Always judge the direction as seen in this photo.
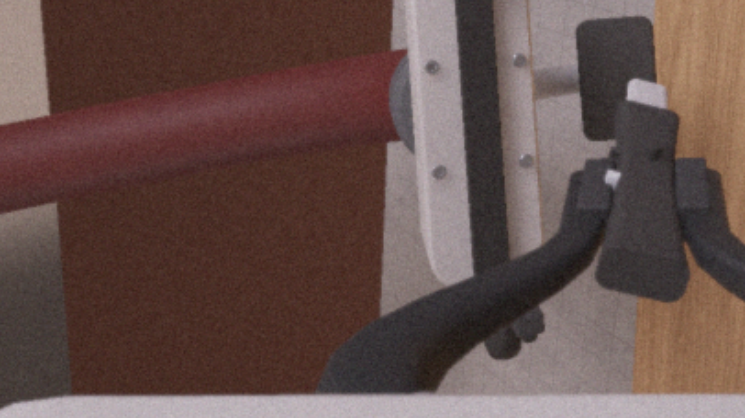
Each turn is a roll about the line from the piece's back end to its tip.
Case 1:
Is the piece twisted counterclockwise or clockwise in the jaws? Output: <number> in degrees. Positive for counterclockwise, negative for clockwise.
-16
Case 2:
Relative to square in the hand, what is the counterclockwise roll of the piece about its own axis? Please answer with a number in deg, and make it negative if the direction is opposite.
-16
